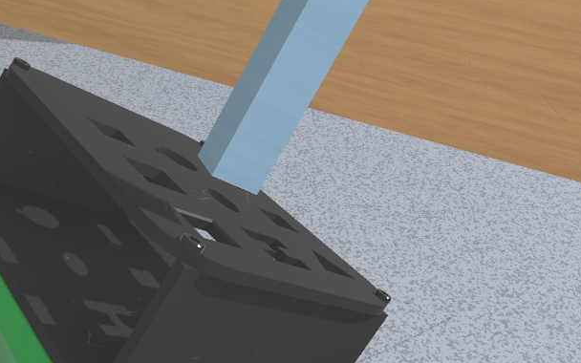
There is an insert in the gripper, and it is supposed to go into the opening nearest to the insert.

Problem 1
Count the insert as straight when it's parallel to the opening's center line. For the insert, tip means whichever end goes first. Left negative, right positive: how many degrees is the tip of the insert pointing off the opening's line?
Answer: 2°

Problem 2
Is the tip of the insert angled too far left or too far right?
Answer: Too far right

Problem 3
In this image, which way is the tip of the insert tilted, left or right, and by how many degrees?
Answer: Right, 2 degrees

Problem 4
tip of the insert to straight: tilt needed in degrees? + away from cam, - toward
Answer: -3°

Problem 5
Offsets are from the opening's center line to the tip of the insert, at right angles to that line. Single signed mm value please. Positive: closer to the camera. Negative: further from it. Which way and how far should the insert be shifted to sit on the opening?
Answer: -4.5

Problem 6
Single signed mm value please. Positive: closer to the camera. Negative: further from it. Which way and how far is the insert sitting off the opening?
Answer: 4.5

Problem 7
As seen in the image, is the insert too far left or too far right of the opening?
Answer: Too far left

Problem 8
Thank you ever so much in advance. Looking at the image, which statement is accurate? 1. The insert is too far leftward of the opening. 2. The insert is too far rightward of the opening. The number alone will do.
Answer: 1

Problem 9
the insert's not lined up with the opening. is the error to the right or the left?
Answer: to the left
